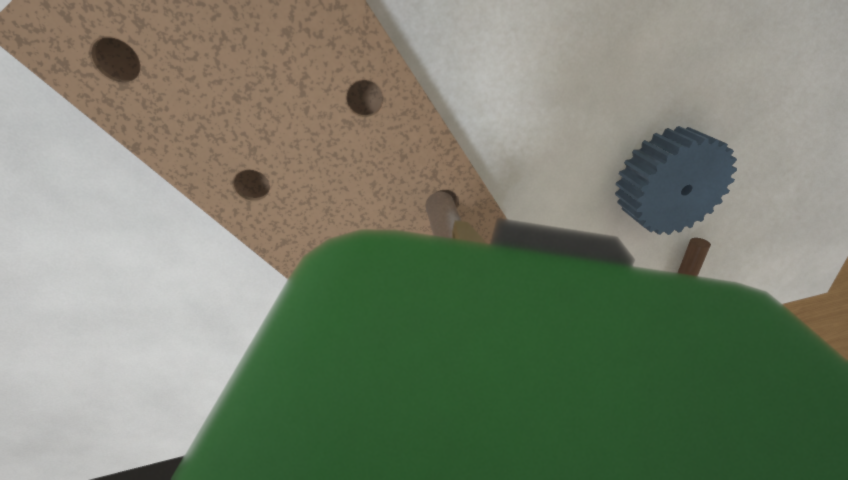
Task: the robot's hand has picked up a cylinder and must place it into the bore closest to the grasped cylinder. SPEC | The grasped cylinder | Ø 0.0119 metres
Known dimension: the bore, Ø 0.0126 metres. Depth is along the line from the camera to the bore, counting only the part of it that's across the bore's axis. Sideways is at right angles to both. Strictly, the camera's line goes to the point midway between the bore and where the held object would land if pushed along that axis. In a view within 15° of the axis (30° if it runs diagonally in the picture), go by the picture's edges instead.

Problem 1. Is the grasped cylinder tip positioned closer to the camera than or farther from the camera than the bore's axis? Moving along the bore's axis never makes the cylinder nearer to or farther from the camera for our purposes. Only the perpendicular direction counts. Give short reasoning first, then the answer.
Leading end at (439, 204), bore at (443, 203)
Gap along the axis ≈ 0.5 mm
Pushed straight in, it lands at (439, 203)
Its miss has a component of 2.1 px closer to the camera
Scale that way ≈ 2.06 px/mm
Offset = 2.1 / 2.06 = 1.0 mm
Answer: closer
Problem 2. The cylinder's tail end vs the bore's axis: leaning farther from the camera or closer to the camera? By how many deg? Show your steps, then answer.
If it were straight, the cylinder would be seen about 31° from end-on
It's seen about 32° from end-on
Its tail end leans 32 - 31 = 1° farther from the camera, so its leading end points closer to the camera
Answer: 1° farther
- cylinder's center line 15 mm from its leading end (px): (446, 223)
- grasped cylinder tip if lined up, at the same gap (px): (443, 204)
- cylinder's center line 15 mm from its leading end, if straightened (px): (447, 222)
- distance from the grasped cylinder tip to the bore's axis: 1.9 mm
